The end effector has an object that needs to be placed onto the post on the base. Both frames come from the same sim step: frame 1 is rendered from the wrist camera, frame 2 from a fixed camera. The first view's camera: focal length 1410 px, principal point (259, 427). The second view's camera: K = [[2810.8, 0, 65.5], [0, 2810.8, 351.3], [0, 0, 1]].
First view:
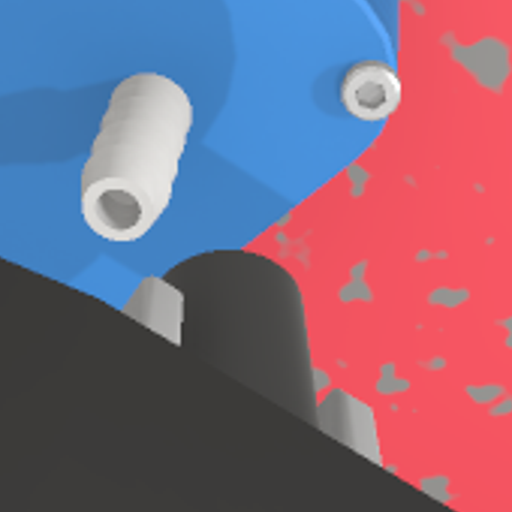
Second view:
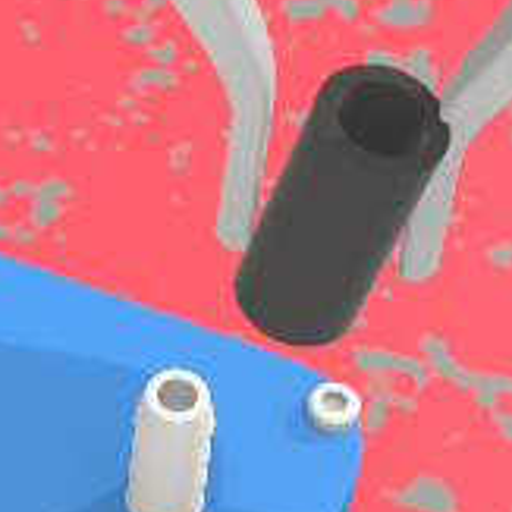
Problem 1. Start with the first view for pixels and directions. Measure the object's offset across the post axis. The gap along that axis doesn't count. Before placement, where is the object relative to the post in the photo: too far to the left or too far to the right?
It's too far to the right.
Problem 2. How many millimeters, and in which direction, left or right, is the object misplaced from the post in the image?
11.9 mm, right
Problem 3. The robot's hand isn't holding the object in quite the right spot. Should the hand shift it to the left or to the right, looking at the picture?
It should shift it to the left.
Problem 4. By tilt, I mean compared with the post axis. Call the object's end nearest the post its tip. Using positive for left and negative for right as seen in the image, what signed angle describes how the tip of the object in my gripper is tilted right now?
10°
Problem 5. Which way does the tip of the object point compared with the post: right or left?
Left
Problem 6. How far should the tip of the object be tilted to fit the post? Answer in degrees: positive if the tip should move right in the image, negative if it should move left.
+10°
